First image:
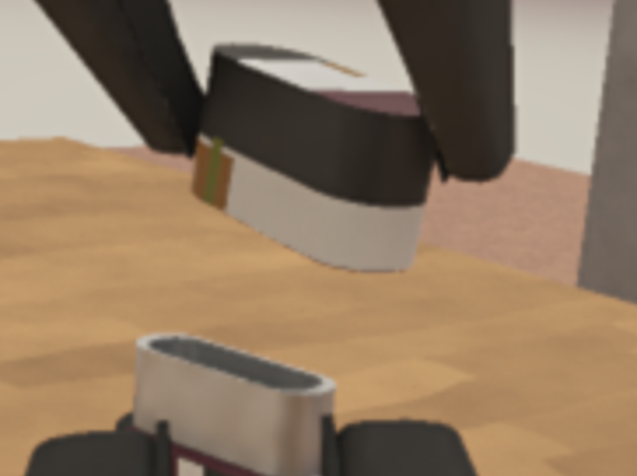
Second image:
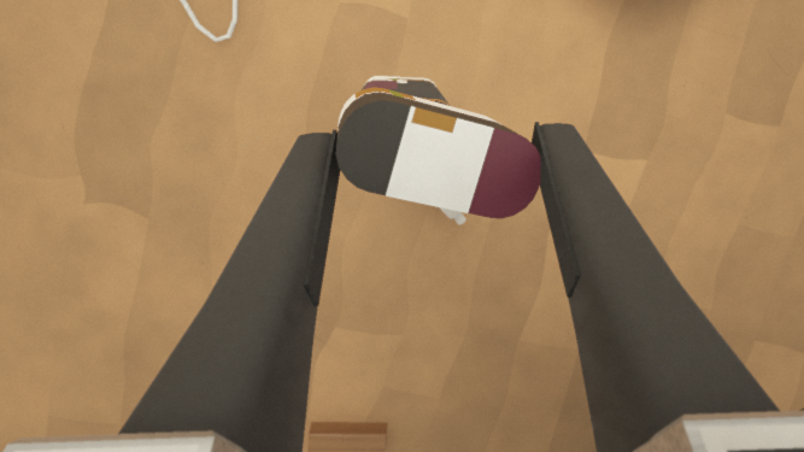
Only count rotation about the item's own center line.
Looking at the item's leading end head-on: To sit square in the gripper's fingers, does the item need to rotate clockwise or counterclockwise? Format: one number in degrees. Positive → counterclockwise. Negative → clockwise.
-18.8
